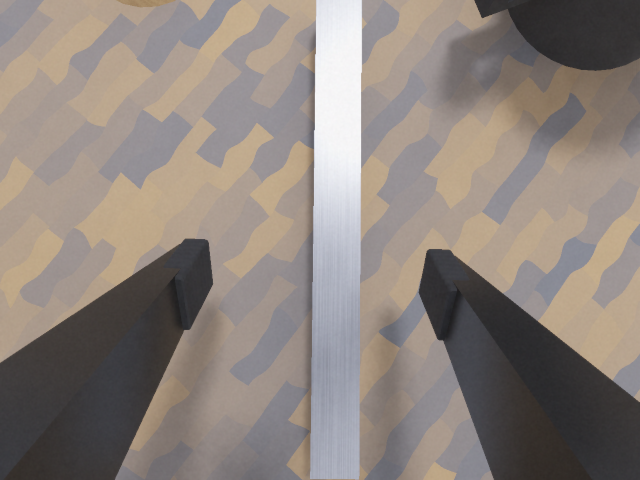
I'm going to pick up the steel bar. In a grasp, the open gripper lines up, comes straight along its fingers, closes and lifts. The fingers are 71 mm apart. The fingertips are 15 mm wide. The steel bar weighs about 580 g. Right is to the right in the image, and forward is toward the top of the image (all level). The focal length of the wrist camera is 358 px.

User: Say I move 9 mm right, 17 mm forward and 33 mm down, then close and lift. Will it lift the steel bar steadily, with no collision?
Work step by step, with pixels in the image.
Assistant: Open fingertips: (256, 222) and (420, 229)
Their height above the table: 13 mm
Way in: clear.
The fingers overlap it by 11 mm from their tips.
Width at the pads: 19 mm
Once gripped, the pads press on it head-on.
Weight: about 580 g
Center of mass: (335, 230)
The pads can hold that.
Answer: Yes

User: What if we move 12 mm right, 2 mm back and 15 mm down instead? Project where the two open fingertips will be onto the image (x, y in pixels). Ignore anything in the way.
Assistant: (255, 269) and (442, 277)

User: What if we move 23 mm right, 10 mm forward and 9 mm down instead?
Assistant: (281, 235) and (475, 243)

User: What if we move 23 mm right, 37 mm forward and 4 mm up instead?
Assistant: (279, 151) and (493, 161)

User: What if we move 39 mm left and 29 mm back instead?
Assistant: (90, 352) and (305, 360)

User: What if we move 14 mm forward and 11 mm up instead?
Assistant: (201, 217) and (431, 227)
